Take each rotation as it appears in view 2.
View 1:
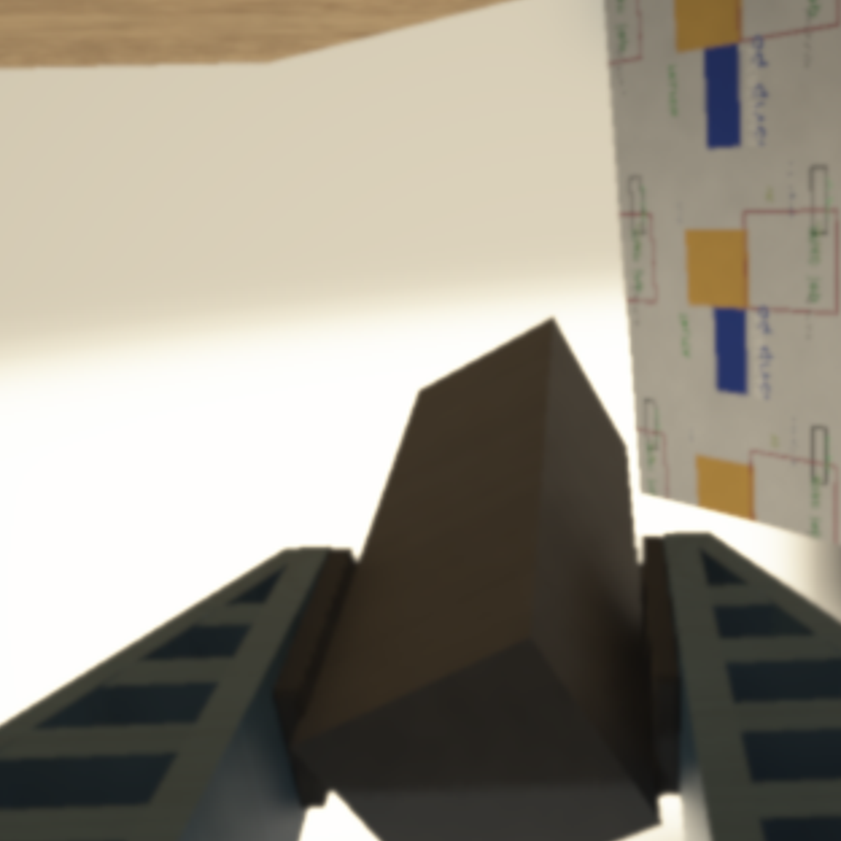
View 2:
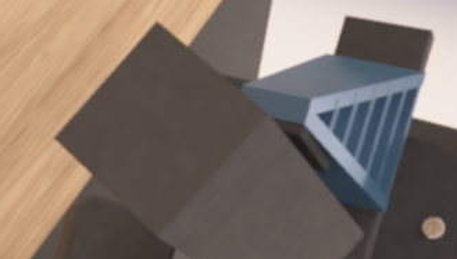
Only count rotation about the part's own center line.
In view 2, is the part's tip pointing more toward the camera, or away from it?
toward
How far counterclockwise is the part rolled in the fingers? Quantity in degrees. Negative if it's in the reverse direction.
-26
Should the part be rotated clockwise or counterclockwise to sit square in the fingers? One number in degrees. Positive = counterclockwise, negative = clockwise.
26
